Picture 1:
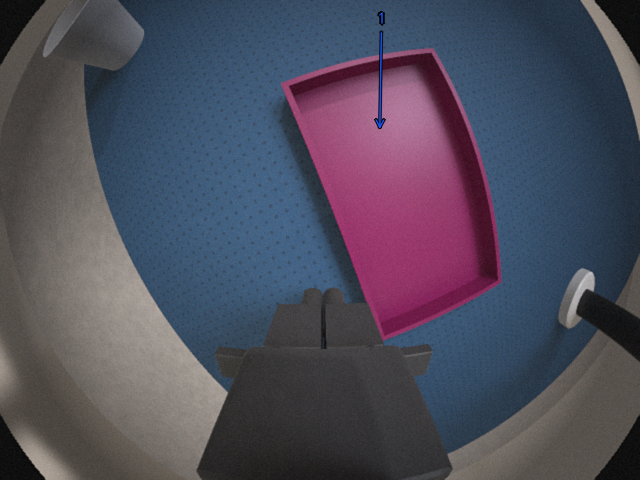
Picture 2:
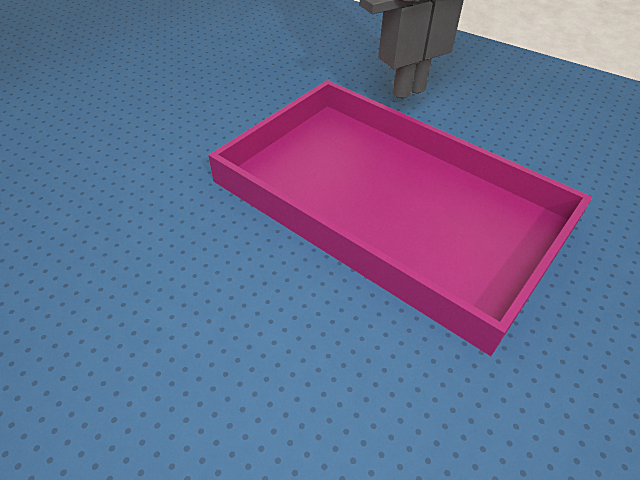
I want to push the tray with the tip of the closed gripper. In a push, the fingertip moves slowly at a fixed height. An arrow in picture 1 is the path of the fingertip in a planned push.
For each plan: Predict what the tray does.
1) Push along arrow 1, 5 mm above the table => It slides, and turns counterclockwise by about 5° (seen from above).
